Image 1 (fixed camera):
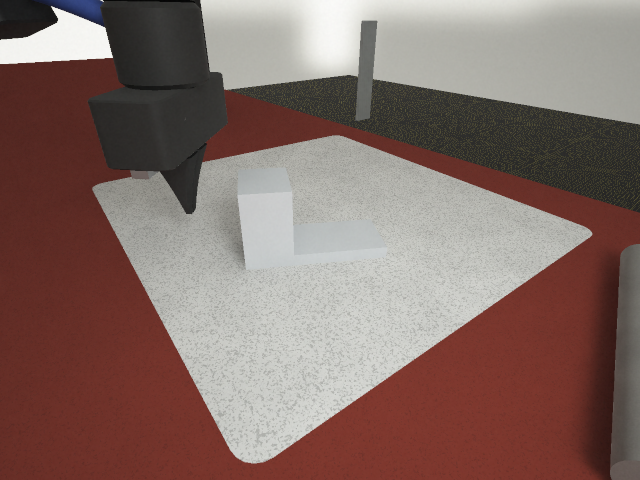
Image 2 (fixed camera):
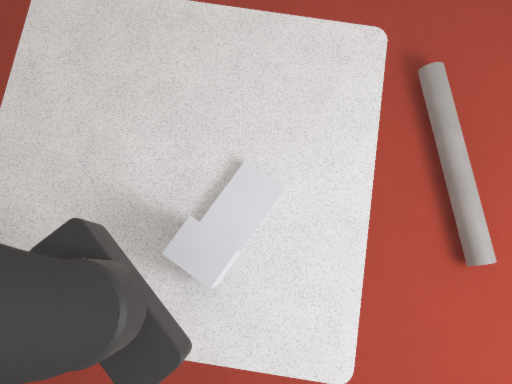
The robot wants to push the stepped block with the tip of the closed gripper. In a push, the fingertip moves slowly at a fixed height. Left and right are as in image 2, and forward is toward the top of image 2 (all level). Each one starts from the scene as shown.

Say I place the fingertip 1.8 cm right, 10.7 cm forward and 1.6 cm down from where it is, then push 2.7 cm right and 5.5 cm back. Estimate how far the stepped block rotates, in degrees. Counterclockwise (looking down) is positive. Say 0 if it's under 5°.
19

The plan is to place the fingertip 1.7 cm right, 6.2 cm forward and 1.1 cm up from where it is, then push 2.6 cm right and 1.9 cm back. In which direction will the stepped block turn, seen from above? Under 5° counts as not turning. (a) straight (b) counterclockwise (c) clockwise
b

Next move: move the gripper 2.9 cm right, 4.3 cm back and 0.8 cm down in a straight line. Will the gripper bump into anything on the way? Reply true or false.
false

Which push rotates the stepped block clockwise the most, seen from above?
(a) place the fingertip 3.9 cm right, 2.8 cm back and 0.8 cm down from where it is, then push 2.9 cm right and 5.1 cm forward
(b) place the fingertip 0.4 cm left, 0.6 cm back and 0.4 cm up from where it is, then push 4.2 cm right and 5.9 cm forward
(b)

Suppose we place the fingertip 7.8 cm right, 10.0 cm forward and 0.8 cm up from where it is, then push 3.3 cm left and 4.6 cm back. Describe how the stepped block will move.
It slides, and turns counterclockwise by about 10° (seen from above).
